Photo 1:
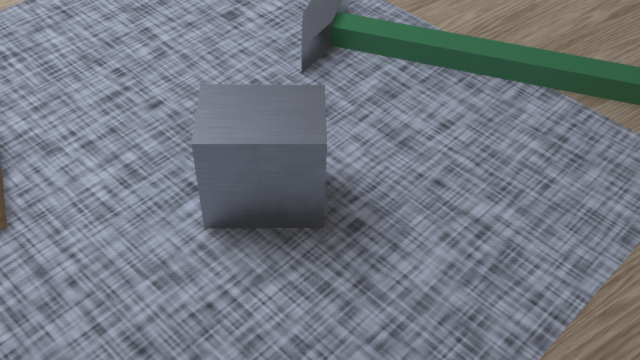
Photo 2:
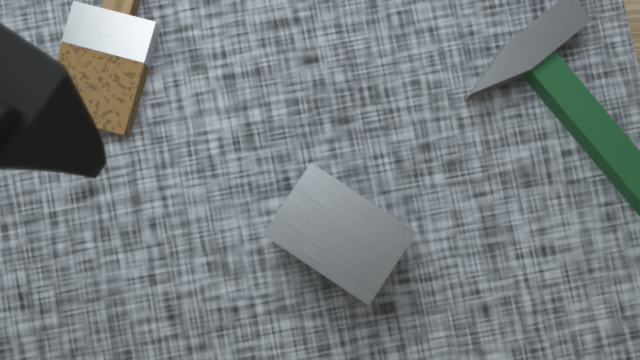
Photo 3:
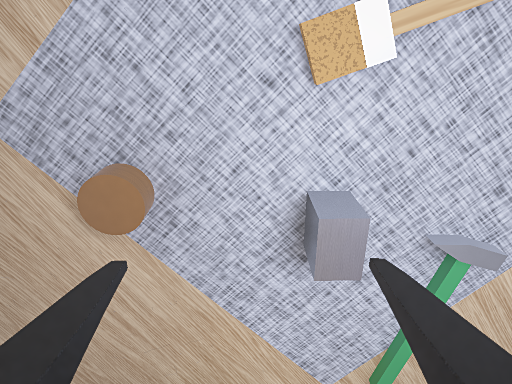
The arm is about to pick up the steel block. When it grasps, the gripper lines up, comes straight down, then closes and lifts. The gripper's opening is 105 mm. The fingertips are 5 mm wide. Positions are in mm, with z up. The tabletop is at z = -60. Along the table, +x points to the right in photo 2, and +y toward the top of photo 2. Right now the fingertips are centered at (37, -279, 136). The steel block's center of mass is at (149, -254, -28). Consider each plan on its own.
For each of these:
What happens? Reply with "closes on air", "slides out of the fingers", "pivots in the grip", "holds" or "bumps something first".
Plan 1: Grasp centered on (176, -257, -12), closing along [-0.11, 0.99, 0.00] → slides out of the fingers
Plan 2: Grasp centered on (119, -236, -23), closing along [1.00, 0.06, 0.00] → slides out of the fingers
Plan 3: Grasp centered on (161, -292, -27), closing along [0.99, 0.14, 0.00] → slides out of the fingers
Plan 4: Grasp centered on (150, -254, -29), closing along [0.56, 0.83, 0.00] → holds
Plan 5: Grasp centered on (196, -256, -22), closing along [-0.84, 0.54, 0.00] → bumps something first
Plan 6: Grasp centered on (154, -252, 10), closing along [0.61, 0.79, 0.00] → closes on air
